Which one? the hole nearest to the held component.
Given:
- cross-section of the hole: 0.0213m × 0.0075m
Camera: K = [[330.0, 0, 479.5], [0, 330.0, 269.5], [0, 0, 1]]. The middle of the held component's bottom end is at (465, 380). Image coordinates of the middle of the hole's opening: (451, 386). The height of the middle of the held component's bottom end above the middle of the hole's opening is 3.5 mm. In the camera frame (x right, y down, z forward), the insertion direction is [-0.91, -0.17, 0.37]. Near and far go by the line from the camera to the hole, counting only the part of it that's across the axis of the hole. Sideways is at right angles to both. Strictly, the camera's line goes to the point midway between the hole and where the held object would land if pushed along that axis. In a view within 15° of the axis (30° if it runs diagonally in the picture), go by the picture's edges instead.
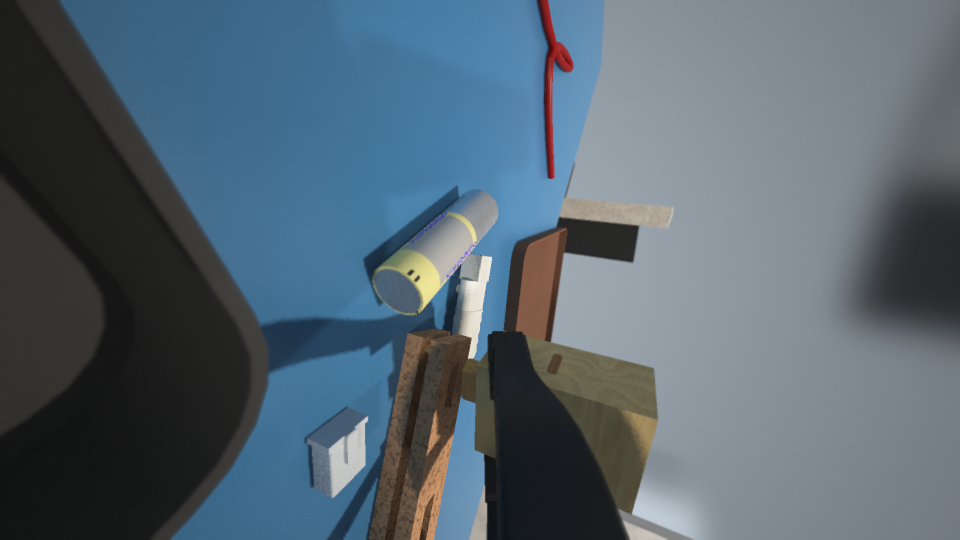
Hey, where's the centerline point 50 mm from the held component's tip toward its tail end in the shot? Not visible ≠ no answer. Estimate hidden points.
(576, 416)
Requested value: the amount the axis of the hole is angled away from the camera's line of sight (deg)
68 degrees
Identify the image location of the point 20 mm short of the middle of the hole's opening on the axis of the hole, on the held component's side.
(493, 401)
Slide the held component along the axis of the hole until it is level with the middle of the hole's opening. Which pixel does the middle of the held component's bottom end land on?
(458, 378)
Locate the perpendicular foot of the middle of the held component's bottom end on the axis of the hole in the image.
(458, 389)
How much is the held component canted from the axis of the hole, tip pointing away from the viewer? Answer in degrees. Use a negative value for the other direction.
0
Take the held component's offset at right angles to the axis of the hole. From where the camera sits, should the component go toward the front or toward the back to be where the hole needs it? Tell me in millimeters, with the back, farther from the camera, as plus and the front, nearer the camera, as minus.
-5 mm
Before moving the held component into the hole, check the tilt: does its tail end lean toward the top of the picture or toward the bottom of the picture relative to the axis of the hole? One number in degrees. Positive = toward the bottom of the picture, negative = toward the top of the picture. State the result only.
0
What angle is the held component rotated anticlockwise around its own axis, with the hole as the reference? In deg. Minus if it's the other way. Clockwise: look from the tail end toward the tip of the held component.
23
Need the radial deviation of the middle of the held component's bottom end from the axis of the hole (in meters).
0.006 m
